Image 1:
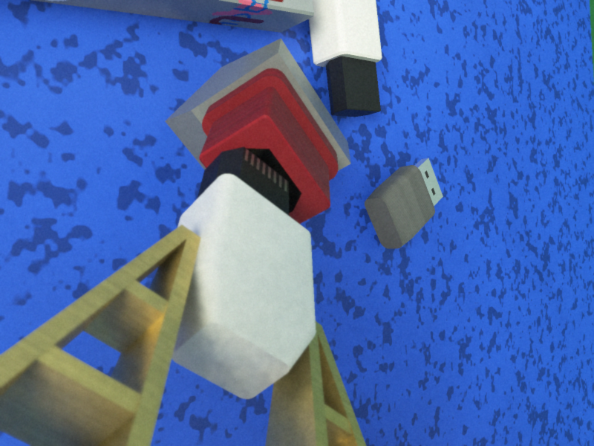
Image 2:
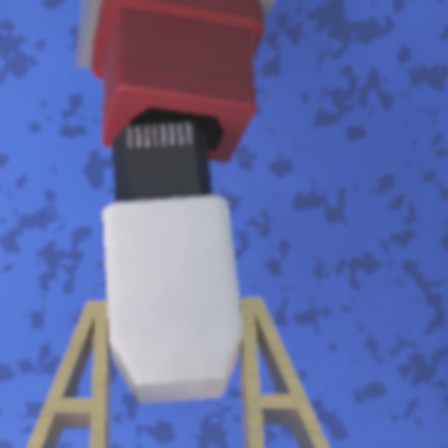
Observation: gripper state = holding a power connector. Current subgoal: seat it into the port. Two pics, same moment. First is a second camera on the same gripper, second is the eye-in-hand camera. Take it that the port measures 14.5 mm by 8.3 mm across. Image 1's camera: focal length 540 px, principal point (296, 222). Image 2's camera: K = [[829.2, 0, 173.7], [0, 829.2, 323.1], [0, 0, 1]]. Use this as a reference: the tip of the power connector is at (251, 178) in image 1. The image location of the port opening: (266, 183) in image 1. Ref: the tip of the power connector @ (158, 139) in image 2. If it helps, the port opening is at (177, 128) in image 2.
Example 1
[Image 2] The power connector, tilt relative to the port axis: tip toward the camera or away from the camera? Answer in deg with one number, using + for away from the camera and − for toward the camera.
-1.1
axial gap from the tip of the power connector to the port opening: 1.6 mm
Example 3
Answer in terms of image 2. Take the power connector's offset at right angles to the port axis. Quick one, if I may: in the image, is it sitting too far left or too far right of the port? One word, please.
left
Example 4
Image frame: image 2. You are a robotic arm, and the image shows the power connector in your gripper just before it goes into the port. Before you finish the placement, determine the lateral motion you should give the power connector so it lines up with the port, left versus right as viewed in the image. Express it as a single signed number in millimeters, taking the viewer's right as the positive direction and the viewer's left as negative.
+2.8 mm
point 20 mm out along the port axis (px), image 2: (179, 244)
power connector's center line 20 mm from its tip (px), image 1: (243, 251)
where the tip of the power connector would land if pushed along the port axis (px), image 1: (252, 174)
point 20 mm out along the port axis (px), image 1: (256, 248)
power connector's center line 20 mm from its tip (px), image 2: (169, 257)
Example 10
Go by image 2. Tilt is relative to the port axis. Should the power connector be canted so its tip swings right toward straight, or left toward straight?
Right
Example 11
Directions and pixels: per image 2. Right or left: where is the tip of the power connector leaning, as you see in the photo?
left
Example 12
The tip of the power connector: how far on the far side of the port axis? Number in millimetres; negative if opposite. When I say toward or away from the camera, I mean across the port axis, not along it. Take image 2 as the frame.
+0.4
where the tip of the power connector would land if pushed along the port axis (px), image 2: (158, 130)
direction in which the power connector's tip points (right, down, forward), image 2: [-0.08, -0.91, 0.40]
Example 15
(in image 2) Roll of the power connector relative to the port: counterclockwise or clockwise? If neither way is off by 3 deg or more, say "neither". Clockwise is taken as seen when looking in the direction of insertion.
counterclockwise
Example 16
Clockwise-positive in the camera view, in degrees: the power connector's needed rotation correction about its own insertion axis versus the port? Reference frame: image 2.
14.2°
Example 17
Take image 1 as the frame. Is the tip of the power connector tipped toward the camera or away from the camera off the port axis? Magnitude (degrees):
toward, 2.9 deg
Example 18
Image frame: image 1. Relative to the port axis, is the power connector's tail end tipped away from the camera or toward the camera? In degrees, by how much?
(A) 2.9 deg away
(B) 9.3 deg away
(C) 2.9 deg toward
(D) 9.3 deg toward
A
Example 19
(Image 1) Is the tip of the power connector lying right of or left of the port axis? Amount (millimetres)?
left, 2.6 mm
